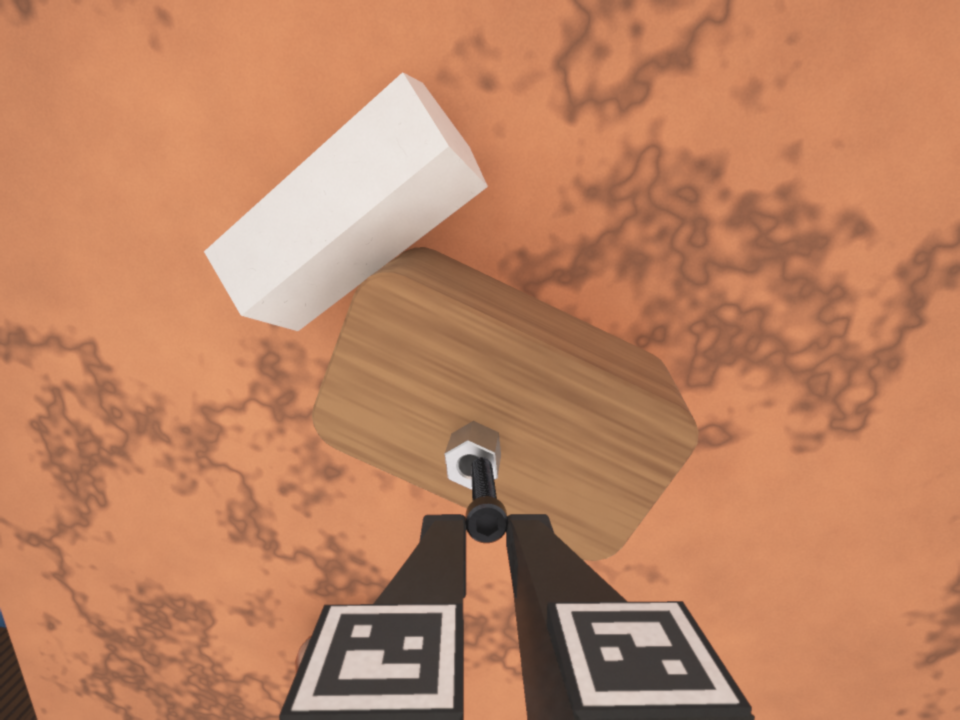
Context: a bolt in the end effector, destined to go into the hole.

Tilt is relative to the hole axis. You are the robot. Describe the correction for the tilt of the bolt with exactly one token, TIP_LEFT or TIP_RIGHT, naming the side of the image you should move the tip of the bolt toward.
TIP_RIGHT

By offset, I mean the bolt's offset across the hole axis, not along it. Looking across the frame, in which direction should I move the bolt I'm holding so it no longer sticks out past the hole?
To the left.

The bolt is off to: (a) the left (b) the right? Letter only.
b

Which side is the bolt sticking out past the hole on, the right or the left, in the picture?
right

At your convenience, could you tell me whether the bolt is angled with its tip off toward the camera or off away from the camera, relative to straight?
Away

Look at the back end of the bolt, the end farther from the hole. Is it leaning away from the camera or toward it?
Toward it

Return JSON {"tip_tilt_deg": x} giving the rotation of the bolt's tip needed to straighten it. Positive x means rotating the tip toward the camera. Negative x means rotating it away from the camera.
{"tip_tilt_deg": 13}

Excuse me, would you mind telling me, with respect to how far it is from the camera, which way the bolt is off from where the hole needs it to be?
Too near the camera
